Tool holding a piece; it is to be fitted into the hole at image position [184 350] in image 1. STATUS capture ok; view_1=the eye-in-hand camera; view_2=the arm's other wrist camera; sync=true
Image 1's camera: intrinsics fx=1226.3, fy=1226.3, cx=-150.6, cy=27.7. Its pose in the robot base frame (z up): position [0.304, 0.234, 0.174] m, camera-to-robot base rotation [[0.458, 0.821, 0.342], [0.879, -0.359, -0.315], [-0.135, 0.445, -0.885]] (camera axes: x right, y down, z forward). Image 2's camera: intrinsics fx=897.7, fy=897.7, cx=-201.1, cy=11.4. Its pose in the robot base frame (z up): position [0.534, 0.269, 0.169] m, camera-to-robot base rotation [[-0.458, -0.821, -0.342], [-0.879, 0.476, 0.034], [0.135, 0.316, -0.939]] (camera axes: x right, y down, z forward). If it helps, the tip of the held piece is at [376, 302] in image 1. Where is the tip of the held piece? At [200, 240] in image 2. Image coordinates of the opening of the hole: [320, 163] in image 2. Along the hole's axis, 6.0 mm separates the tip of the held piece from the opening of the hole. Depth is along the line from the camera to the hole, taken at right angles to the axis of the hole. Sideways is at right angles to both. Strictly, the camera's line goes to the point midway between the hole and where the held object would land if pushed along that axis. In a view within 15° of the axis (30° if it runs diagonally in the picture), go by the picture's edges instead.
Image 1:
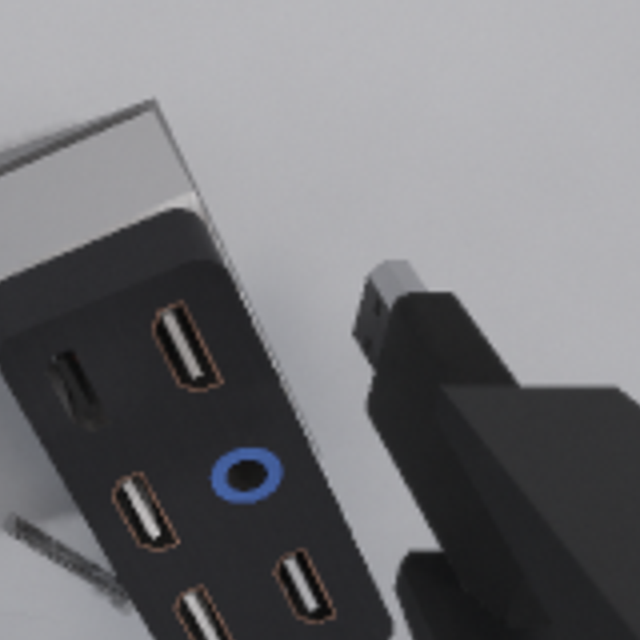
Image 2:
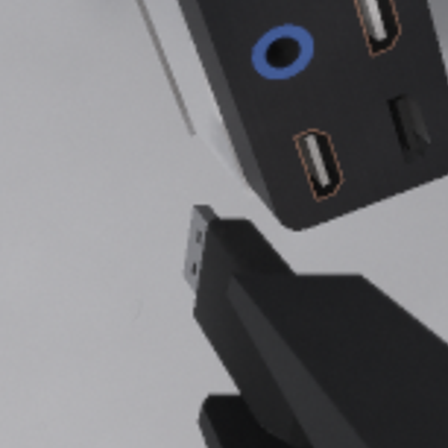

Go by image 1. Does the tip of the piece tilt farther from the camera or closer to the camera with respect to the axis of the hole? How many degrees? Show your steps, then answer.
Tip at [376, 302]
10 mm back along its center line: [411, 358]
If it were straight, that would be at [409, 352]
The difference has a component of 6.8 px farther from the camera
At about 6.65 px/mm, that's 6.8 / 6.65 = 1.0 mm
Its tail end leans asin(1.0 / 10) = 6° that way, so its tip points closer to the camera
=> closer, 6°

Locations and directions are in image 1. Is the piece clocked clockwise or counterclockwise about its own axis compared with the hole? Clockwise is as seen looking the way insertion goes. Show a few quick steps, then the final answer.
Across its tip, its midline runs from [358, 303] to [393, 302]
Matched to the hole, that would run from [359, 309] to [393, 295]
So it's rolled about 27° clockwise
=> clockwise

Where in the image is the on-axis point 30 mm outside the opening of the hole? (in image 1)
[251, 518]

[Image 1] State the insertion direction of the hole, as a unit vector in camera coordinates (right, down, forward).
[0.00, -0.38, 0.92]

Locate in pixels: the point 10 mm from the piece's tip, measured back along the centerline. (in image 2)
[223, 272]

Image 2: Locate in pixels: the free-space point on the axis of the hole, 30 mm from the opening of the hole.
[431, 274]

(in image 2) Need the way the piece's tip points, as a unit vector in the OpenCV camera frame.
[0.04, -0.29, 0.95]

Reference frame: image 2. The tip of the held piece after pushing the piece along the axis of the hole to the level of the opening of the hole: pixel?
[186, 219]

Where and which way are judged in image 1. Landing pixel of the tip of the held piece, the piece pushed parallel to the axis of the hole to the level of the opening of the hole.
[358, 275]

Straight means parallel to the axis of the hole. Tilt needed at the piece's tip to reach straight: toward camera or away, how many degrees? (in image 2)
Toward, 6°

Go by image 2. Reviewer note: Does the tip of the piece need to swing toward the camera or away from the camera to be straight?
The tip needs to swing 6° toward the camera.
